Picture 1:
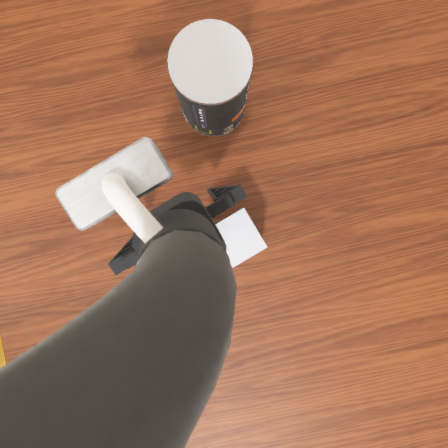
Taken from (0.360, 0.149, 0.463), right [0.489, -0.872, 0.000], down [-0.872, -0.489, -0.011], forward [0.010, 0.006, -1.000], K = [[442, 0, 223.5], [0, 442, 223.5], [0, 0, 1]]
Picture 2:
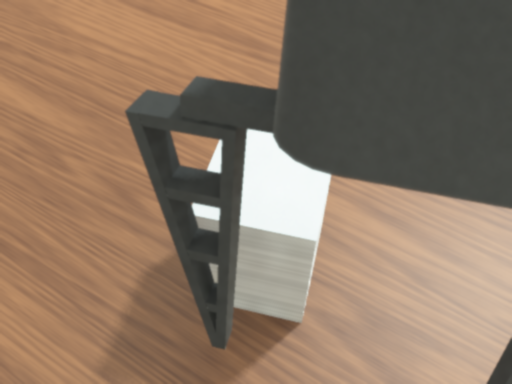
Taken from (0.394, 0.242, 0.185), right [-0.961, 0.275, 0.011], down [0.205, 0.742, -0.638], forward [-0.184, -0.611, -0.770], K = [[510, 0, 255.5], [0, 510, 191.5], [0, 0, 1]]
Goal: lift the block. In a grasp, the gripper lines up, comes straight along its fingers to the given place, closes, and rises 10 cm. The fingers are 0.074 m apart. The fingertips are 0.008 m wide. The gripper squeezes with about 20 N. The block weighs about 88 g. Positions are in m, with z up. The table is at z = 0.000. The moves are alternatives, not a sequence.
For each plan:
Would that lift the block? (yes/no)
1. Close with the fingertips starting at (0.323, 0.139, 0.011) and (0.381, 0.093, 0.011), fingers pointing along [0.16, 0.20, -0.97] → no
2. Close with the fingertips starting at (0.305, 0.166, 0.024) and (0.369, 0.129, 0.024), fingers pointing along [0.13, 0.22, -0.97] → no
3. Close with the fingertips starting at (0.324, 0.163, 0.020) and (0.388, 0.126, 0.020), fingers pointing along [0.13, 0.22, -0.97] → yes
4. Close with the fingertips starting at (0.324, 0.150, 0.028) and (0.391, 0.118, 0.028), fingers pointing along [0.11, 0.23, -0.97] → yes
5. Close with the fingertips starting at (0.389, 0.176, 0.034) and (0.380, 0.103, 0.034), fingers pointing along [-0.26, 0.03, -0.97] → no
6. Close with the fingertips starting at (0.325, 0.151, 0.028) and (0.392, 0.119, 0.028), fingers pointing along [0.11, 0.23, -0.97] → yes
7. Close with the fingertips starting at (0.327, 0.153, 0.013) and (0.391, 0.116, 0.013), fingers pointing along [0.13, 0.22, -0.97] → yes
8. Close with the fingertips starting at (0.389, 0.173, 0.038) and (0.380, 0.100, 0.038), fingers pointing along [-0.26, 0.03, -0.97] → no
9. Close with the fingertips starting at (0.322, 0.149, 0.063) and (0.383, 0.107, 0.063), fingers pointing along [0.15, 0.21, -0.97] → no
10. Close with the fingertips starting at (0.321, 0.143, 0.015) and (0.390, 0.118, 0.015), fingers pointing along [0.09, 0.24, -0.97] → yes
